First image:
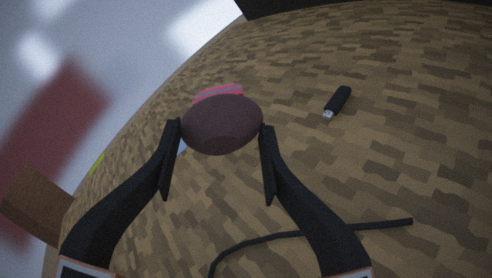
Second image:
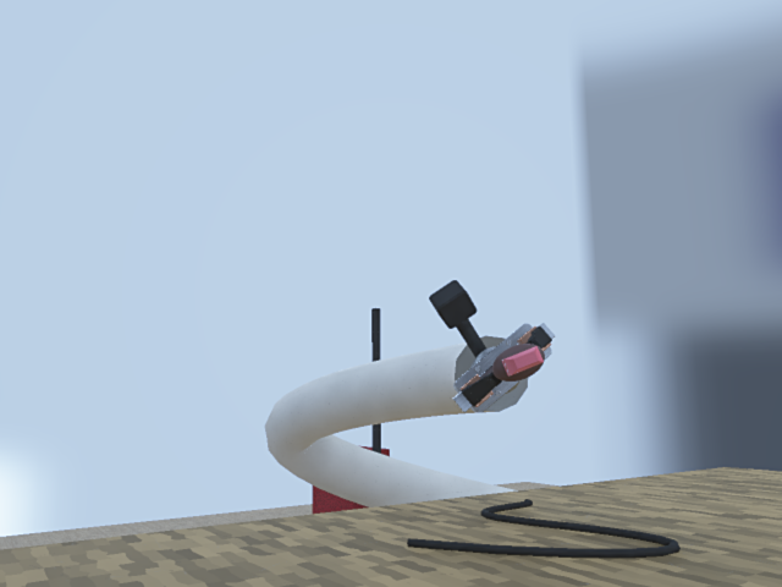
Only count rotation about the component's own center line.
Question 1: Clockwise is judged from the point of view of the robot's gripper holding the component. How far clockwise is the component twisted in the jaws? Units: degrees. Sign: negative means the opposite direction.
-18
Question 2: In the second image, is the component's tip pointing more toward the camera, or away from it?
Toward
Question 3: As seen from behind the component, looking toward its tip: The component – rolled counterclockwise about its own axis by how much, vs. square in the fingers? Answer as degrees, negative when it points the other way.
18
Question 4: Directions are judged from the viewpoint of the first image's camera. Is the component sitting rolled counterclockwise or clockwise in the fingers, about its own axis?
Counterclockwise
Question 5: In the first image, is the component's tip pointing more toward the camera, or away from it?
Away
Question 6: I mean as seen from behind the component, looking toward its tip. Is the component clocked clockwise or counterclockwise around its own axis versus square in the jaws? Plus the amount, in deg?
Counterclockwise, 18°
